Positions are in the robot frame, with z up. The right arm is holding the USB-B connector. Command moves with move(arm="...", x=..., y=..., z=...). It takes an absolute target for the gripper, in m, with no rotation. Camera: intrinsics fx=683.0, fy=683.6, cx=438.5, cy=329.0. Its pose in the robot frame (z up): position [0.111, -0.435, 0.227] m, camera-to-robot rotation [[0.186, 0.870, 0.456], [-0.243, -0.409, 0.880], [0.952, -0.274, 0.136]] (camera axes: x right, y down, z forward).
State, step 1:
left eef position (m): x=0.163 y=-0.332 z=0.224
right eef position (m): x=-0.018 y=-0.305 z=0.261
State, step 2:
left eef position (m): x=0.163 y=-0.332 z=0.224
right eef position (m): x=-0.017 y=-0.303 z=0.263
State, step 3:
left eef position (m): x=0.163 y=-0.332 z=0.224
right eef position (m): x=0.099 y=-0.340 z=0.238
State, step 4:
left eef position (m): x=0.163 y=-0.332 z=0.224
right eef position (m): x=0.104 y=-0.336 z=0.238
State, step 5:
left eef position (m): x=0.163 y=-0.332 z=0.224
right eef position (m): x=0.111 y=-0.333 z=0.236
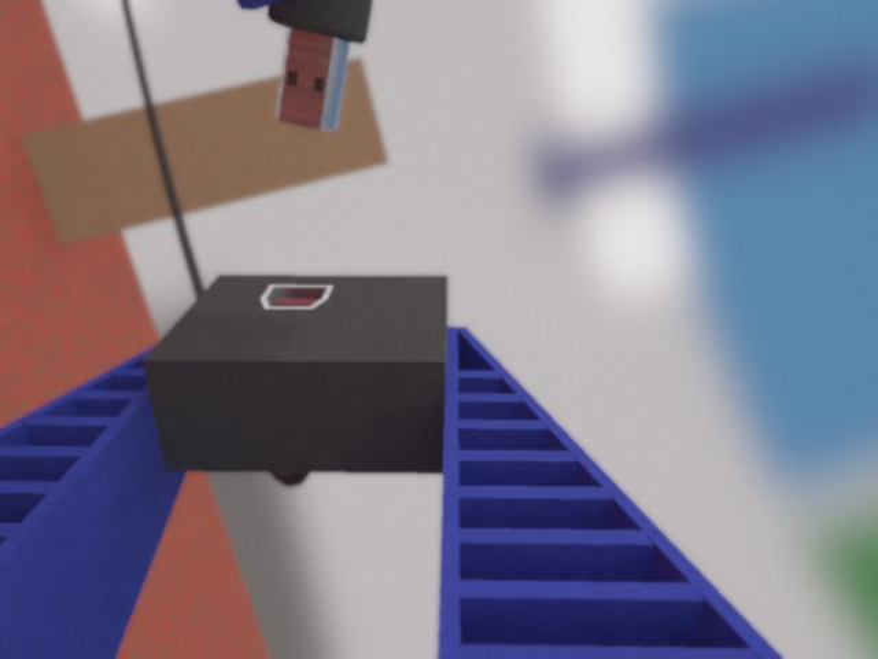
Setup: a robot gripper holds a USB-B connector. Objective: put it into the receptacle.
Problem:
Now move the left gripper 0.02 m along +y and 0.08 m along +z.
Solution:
move(arm="left", x=0.163, y=-0.312, z=0.304)
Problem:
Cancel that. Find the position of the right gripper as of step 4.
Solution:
x=0.104 y=-0.336 z=0.238
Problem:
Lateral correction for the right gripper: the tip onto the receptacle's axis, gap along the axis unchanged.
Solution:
move(arm="right", x=0.110, y=-0.332, z=0.232)
